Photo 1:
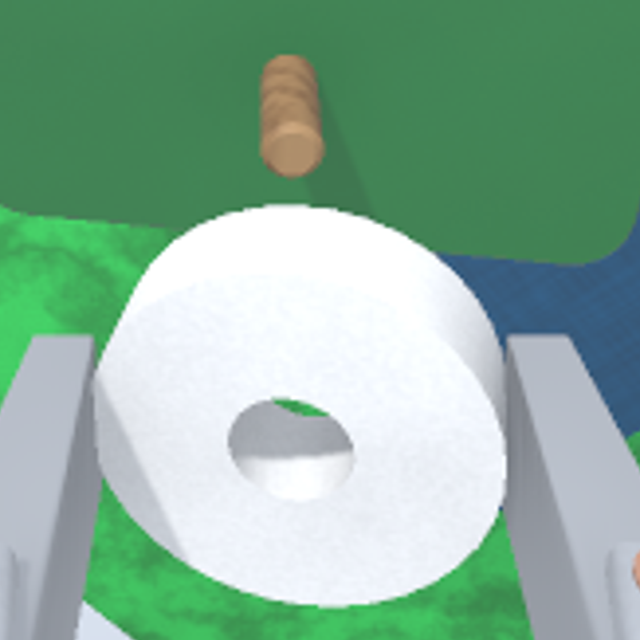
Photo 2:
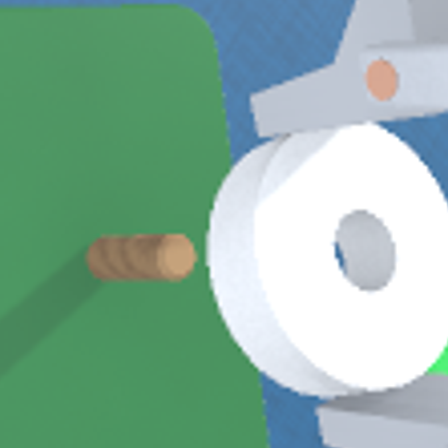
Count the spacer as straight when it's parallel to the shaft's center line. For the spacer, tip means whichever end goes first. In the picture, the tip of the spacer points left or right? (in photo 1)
right
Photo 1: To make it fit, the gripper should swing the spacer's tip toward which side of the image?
Left
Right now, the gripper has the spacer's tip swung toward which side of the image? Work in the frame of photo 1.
Right
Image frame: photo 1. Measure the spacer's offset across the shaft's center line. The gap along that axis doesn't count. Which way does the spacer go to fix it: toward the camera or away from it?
Toward the camera, 3.7 mm.
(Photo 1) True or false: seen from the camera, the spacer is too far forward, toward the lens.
False
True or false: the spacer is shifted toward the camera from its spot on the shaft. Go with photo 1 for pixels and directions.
False
